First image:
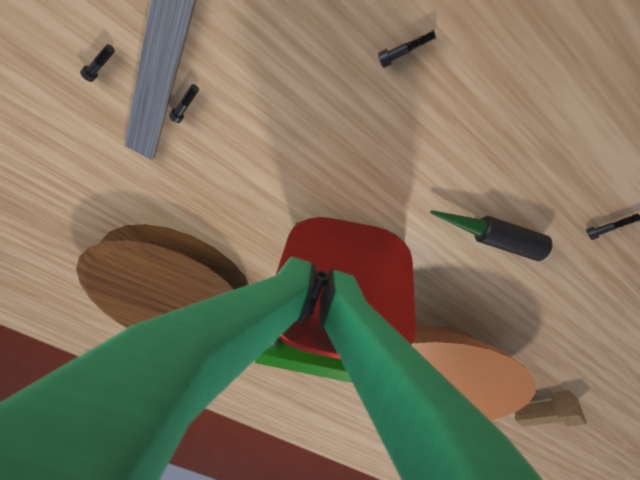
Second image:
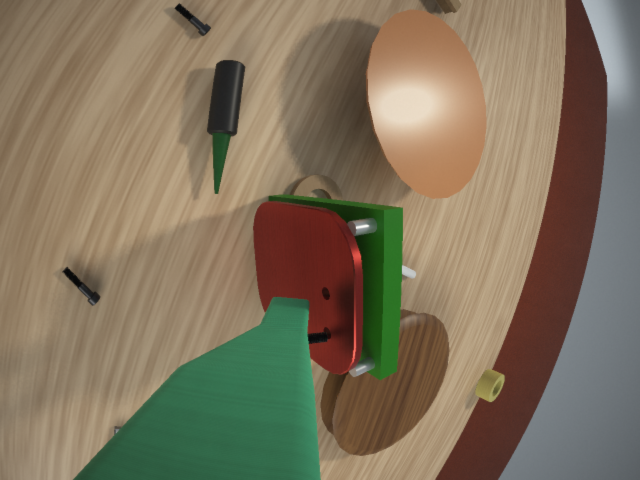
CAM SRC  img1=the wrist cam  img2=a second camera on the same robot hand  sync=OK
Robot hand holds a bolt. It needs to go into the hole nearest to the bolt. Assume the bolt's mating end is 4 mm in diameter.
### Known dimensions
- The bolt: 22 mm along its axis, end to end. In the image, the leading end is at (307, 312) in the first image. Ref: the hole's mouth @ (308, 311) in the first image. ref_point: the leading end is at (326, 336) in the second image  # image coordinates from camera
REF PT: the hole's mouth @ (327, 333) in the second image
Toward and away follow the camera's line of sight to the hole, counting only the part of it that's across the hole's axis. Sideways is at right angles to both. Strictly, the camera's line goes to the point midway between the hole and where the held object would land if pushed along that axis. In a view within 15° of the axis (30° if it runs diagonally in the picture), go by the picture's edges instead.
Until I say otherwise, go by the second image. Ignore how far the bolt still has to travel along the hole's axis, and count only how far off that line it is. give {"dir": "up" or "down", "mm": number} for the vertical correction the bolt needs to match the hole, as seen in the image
{"dir": "up", "mm": 1.2}
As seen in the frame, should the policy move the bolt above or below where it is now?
Above
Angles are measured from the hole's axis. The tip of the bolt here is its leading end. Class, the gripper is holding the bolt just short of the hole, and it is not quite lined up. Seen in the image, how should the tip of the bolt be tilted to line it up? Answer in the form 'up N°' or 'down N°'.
up 12°
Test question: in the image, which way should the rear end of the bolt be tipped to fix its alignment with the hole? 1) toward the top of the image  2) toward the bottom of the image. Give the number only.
2
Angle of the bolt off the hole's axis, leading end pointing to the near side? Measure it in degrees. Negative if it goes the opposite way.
5
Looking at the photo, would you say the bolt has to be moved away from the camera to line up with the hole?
Yes
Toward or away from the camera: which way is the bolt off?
Toward the camera
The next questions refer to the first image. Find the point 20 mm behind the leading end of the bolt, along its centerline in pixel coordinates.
(320, 277)
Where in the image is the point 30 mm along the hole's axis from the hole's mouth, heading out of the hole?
(316, 265)
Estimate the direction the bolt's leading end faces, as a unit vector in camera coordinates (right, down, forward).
[-0.27, 0.79, 0.55]
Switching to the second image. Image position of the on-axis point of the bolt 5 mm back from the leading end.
(313, 338)
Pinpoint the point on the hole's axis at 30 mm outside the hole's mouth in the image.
(254, 357)
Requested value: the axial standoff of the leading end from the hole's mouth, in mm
1.8 mm
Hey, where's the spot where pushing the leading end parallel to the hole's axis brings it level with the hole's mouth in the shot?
(329, 335)
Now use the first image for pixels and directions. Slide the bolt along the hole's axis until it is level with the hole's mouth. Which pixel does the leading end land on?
(307, 314)
